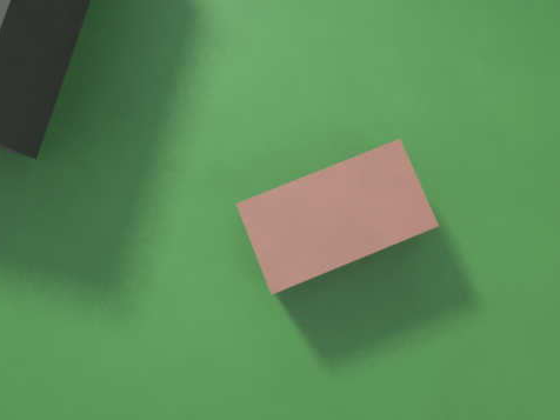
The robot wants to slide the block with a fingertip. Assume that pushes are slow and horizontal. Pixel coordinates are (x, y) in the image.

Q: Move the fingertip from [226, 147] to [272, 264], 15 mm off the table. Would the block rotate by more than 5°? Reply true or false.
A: true
